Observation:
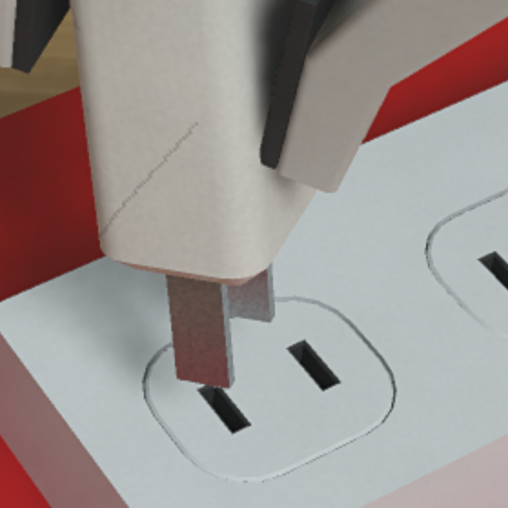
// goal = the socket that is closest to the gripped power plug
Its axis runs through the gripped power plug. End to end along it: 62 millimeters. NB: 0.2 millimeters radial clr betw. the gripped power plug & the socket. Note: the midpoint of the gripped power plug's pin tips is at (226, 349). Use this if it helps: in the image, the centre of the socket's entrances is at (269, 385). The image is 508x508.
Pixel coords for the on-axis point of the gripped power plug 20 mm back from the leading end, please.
(214, 200)
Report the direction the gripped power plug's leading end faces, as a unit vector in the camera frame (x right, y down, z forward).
[0.15, 0.80, 0.58]
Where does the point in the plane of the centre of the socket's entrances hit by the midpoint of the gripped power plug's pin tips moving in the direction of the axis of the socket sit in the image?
(218, 409)
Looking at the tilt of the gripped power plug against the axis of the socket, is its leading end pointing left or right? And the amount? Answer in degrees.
10 degrees right
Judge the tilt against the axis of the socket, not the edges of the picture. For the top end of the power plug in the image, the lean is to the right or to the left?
left
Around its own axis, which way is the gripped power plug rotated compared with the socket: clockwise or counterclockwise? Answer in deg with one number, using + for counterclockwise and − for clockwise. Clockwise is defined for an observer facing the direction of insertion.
35
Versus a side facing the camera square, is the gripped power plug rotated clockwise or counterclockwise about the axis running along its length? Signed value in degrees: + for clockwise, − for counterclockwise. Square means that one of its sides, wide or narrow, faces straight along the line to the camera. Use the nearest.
24
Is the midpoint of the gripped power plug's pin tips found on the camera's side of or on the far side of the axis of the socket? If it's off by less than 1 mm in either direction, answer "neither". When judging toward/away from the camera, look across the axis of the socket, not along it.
Camera's side
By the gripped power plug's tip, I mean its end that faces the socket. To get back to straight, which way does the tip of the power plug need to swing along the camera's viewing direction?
Away from the camera
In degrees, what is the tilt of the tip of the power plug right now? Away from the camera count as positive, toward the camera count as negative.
-13°
